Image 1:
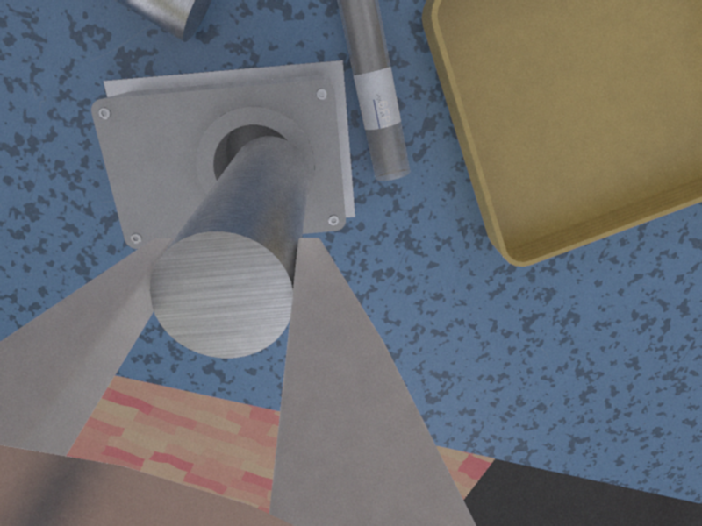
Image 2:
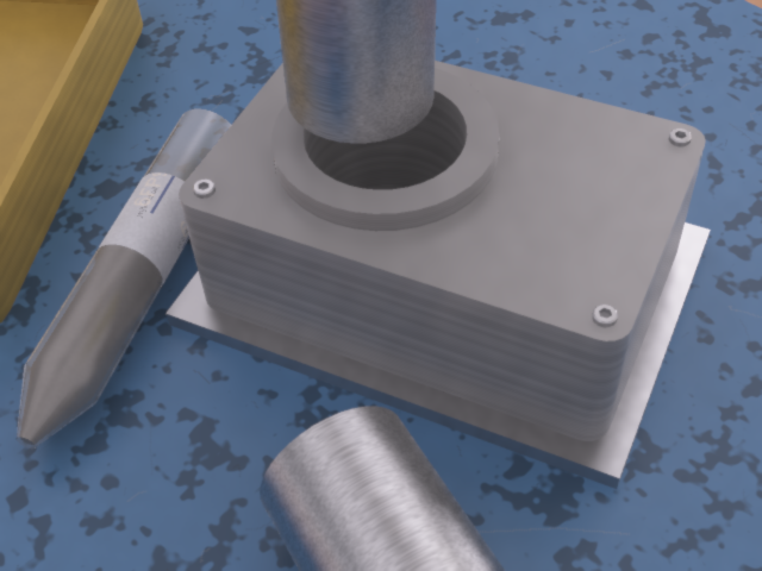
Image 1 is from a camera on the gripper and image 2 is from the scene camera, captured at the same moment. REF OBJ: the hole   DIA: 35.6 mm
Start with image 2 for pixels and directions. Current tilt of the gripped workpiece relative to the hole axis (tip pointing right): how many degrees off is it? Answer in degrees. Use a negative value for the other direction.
-1

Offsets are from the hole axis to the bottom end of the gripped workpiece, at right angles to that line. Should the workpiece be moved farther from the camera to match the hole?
No

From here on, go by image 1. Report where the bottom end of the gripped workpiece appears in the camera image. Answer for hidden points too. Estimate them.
(271, 175)

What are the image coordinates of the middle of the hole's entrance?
(256, 167)

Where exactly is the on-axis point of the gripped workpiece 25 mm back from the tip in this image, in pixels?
(264, 192)

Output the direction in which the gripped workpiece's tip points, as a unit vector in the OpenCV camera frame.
[-0.04, -0.40, 0.92]

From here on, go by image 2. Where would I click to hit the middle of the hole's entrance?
(384, 132)

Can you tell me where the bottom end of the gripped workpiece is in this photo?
(360, 94)

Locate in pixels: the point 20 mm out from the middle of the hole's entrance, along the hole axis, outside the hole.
(381, 57)

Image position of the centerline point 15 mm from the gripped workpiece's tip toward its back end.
(357, 36)

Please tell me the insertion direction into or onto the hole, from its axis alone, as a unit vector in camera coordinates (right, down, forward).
[0.04, 0.65, 0.76]

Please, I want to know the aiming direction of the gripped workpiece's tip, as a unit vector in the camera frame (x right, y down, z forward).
[0.02, 0.65, 0.76]

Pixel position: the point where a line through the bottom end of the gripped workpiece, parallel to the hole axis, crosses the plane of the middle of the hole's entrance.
(362, 118)

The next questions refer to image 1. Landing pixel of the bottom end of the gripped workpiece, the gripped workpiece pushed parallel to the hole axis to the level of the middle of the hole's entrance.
(272, 171)
